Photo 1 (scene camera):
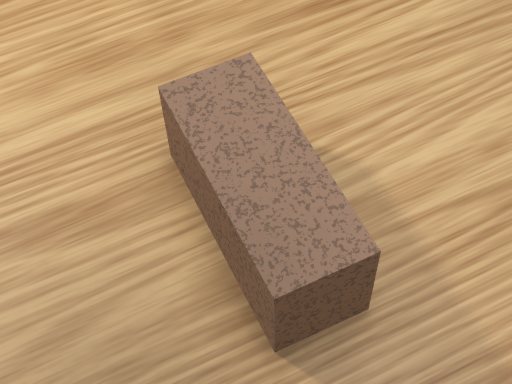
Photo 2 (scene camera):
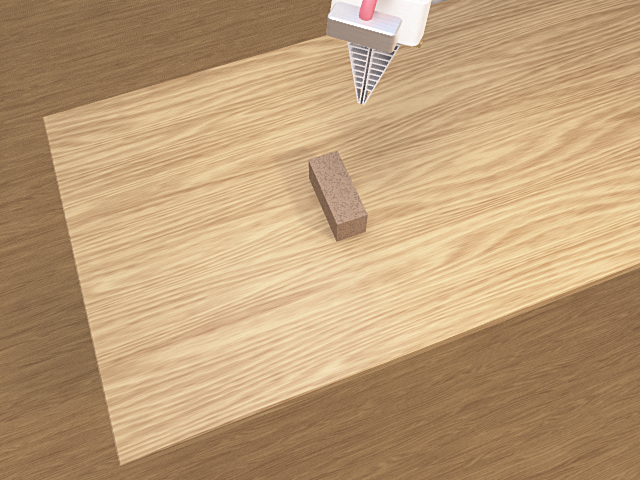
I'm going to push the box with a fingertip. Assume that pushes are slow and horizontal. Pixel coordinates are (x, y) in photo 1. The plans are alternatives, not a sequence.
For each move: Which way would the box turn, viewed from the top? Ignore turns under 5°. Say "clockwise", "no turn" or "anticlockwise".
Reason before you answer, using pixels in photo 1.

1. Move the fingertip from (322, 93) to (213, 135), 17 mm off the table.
Center of mass: (262, 196)
Looking along the push, its line passes 45 mm right of the center of mass.
Pushing on the right turns it counterclockwise.
Answer: anticlockwise

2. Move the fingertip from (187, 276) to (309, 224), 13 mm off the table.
Center of mass: (262, 196)
Looking along the push, its line passes 15 mm right of the center of mass.
Pushing on the right turns it counterclockwise.
Answer: anticlockwise

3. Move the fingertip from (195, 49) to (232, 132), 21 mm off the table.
Center of mass: (262, 196)
The line of the push goes through the center of mass.
That leaves almost no lever to turn it.
Answer: no turn

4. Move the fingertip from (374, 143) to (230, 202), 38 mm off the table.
Center of mass: (262, 196)
Looking along the push, its line passes 5 mm left of the center of mass.
Pushing on the left turns it clockwise.
Answer: clockwise

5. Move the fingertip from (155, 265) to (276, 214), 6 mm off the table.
Center of mass: (262, 196)
The line of the push goes through the center of mass.
That leaves almost no lever to turn it.
Answer: no turn

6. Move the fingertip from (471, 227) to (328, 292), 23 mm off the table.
Center of mass: (262, 196)
Looking along the push, its line passes 51 mm left of the center of mass.
Pushing on the left turns it clockwise.
Answer: clockwise
